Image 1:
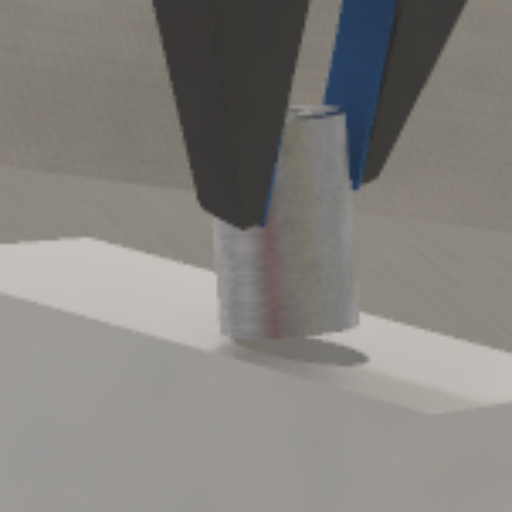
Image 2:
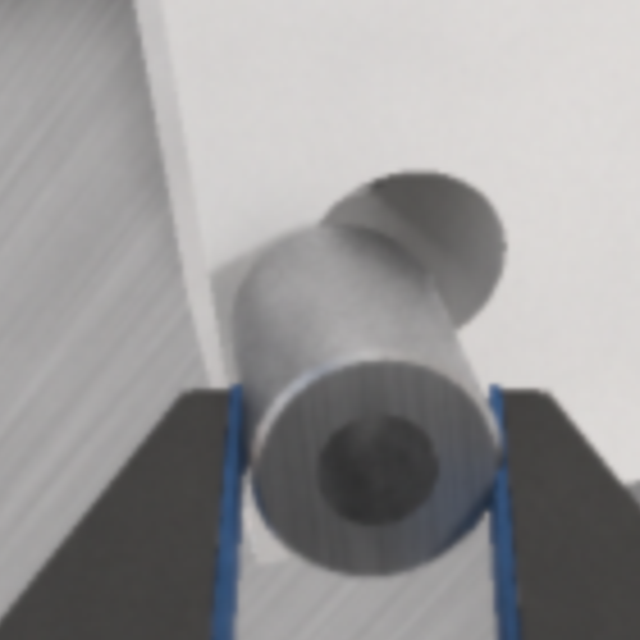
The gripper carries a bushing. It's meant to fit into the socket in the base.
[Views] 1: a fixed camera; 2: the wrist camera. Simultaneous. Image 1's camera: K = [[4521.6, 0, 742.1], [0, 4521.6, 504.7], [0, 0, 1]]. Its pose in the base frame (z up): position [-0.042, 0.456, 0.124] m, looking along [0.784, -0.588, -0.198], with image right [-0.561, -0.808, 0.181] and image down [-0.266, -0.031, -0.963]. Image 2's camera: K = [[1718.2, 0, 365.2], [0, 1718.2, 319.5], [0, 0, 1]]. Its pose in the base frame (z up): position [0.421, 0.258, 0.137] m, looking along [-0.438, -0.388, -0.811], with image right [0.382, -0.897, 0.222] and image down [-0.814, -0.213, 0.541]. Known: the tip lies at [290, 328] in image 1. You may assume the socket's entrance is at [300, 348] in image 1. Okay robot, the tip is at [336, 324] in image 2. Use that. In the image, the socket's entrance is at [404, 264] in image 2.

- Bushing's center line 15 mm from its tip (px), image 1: [280, 188]
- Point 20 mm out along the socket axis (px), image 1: [330, 166]
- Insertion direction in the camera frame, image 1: [-0.18, 0.96, 0.20]
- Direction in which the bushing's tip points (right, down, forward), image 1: [0.05, 0.98, 0.17]
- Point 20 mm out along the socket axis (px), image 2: [482, 430]
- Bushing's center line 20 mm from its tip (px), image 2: [371, 448]
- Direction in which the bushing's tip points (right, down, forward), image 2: [-0.12, -0.36, 0.92]
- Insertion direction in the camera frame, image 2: [-0.22, -0.54, 0.81]
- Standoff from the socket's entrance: 3.0 mm
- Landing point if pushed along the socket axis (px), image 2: [327, 301]
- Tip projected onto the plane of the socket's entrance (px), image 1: [285, 356]
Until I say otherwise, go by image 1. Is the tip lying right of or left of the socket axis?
Left
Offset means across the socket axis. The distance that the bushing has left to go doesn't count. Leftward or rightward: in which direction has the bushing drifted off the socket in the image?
Leftward
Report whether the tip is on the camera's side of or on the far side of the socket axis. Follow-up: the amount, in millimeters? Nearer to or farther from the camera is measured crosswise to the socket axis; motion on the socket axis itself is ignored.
Camera's side, 6.0 mm
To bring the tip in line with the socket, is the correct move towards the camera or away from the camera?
Away
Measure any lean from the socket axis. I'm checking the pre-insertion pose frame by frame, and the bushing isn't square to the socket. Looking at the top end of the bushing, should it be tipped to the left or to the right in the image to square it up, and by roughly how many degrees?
To the right, about 13°
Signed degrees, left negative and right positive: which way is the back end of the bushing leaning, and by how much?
-13°
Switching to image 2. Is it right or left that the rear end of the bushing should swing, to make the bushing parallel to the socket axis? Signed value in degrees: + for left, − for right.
-1
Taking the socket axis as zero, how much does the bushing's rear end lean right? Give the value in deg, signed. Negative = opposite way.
-1
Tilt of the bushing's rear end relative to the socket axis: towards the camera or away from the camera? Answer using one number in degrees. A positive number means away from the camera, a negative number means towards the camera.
-13
